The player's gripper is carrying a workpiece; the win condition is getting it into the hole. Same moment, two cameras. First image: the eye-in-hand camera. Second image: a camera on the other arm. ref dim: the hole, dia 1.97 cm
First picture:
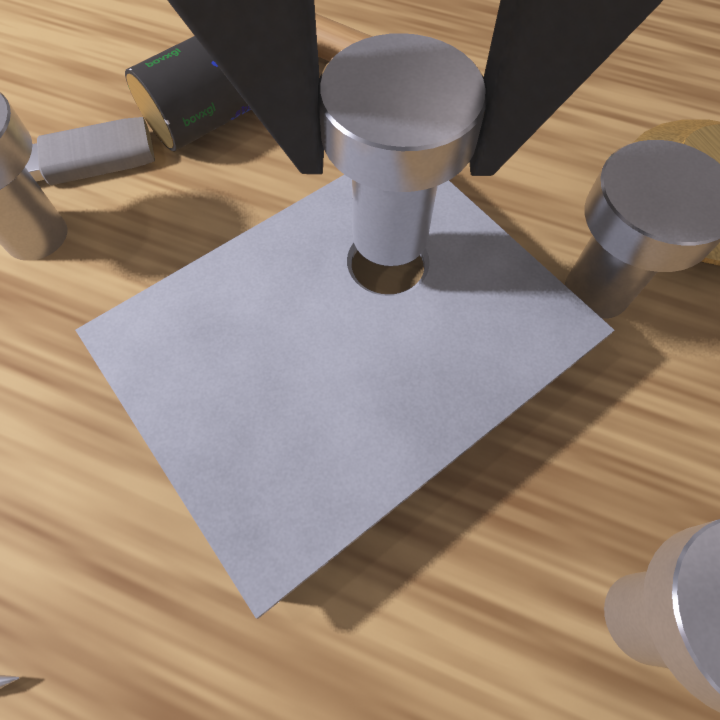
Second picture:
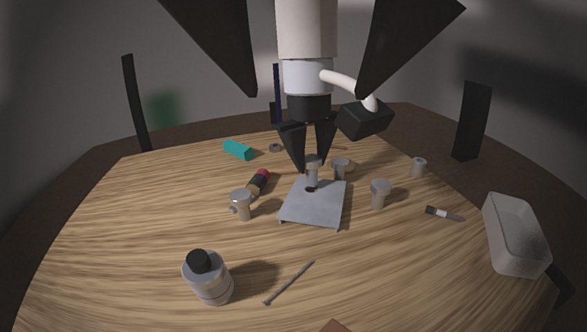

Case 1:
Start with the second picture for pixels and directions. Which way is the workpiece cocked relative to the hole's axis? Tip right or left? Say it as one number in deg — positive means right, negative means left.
0
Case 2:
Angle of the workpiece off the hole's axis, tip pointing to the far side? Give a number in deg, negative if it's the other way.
0
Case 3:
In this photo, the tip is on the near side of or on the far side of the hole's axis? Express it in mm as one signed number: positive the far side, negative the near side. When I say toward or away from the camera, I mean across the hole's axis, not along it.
0
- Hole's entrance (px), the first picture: [388, 260]
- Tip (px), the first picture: [390, 234]
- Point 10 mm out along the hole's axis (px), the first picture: [390, 237]
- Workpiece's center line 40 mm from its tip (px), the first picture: [402, 95]
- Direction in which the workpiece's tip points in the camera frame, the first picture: [0.00, 0.43, 0.90]
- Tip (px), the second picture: [311, 182]
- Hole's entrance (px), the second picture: [311, 188]
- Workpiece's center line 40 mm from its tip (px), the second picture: [311, 159]
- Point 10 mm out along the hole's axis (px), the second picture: [311, 183]
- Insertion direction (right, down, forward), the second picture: [0.05, 0.88, 0.48]
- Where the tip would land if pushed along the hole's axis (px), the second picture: [311, 188]
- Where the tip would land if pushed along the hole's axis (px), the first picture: [388, 260]
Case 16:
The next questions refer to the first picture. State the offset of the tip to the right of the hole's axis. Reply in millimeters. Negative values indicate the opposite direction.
0
